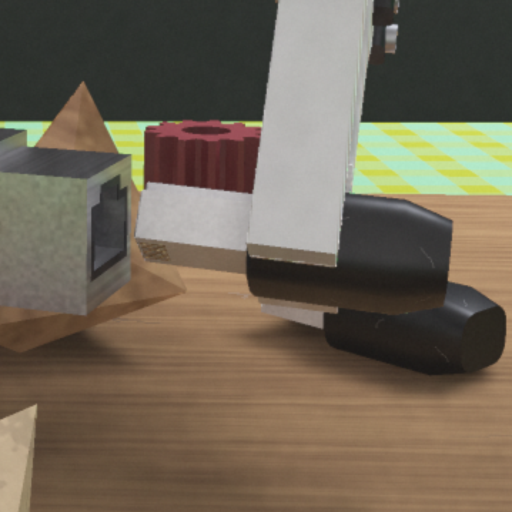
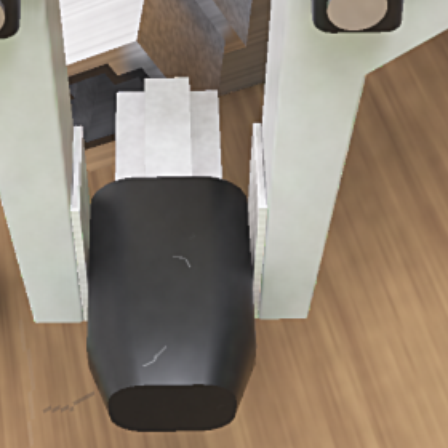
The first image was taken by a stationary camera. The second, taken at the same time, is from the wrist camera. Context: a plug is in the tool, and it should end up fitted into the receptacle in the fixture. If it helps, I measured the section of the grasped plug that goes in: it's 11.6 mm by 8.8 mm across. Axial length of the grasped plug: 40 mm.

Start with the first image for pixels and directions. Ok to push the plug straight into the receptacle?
No. Tilt the plug's back end 7.6 deg closer to the camera, pivoting on its leading end. Twist it 30.3 deg counterclockwise, as seen from its back end. Shift the plug 1.2 mm down in the image and 7.8 mm closer to the camera. Then guide it straight in.
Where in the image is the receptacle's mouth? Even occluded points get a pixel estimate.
(109, 232)
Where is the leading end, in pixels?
(142, 226)
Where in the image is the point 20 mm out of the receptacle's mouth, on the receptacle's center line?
(260, 246)
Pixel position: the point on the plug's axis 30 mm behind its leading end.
(369, 254)
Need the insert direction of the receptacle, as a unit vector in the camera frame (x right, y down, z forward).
[-0.92, -0.06, 0.38]
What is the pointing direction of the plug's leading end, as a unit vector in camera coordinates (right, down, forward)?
[-0.96, -0.10, 0.26]
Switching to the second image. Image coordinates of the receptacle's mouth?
(111, 110)
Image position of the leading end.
(167, 109)
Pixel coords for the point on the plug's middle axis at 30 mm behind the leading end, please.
(171, 325)
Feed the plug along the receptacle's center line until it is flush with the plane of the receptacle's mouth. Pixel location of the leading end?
(169, 96)
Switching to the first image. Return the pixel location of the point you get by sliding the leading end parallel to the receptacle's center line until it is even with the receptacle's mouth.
(128, 224)
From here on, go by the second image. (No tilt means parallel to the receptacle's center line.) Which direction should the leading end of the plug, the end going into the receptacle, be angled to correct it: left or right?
right
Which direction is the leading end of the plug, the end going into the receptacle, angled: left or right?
left
